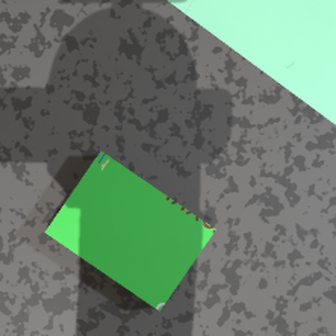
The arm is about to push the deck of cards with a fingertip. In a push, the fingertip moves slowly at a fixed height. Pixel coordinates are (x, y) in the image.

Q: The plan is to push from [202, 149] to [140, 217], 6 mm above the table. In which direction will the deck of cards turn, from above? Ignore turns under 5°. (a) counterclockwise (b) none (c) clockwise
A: b
